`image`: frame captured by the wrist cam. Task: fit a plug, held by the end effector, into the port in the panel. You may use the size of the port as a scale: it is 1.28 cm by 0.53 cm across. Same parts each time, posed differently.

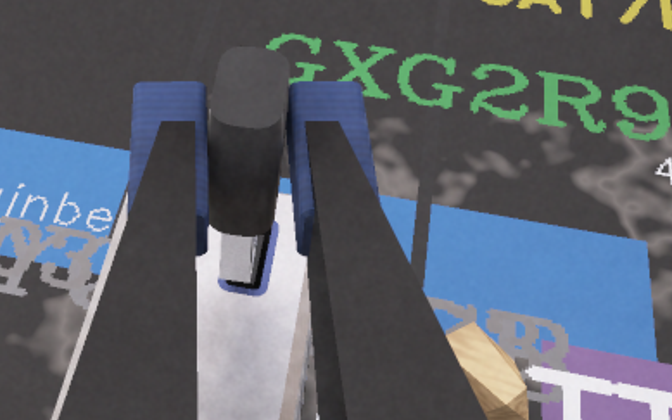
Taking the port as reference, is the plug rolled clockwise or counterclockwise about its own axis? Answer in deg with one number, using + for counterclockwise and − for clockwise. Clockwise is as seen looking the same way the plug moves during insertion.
2
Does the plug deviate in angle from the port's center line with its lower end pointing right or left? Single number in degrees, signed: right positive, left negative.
0
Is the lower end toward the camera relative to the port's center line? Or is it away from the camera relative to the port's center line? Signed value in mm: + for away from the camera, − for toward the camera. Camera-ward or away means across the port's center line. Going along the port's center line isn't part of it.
-5.3
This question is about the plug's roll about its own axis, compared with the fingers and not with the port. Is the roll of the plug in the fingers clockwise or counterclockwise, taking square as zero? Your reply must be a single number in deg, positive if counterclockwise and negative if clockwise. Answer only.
-10
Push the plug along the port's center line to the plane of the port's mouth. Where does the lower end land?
[238, 281]

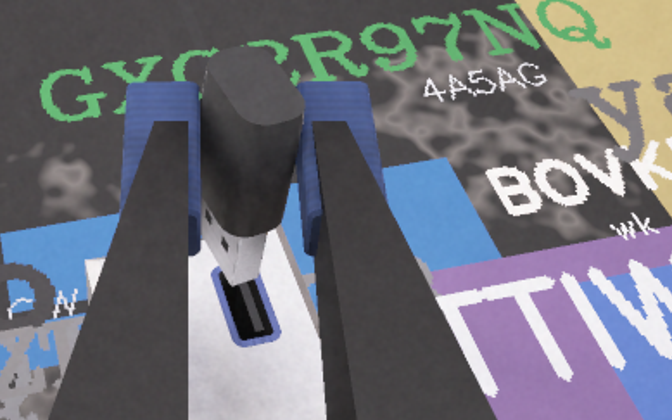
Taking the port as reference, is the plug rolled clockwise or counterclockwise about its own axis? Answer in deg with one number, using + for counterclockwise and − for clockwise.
10
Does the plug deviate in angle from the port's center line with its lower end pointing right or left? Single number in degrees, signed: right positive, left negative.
-4
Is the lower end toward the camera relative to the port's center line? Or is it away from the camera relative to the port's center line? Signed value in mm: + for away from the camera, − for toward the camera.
0.7
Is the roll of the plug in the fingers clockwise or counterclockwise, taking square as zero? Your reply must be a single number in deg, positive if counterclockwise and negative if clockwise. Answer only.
25
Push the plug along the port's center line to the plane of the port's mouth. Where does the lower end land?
[223, 296]

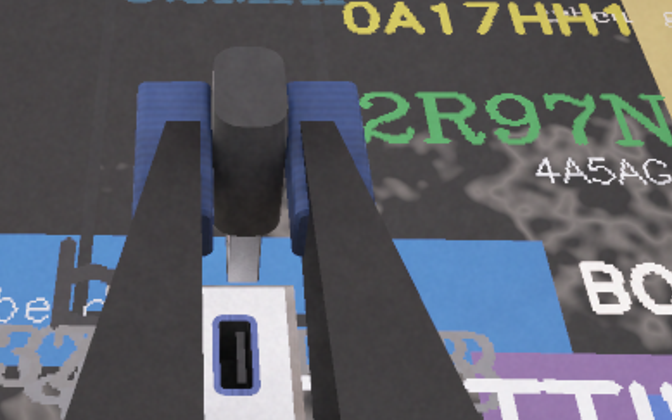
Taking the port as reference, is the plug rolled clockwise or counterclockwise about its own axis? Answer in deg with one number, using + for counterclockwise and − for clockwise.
0
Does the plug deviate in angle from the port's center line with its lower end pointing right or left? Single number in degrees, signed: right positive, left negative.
0
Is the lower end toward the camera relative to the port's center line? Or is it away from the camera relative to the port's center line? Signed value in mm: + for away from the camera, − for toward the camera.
0.0
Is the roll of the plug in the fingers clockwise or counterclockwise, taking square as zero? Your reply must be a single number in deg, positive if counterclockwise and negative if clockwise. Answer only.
0
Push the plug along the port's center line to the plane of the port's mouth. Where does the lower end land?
[235, 354]

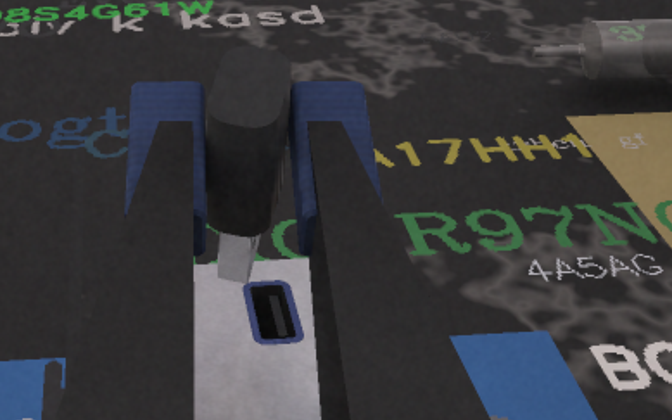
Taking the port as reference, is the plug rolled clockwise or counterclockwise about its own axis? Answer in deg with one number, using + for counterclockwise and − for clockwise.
-20
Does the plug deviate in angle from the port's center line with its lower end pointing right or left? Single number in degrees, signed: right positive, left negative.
-2
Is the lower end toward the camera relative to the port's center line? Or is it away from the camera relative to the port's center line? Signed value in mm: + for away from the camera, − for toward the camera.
-2.0
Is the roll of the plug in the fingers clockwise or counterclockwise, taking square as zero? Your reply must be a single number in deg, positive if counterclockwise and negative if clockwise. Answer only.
-14
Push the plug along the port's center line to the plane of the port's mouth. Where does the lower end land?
[240, 318]
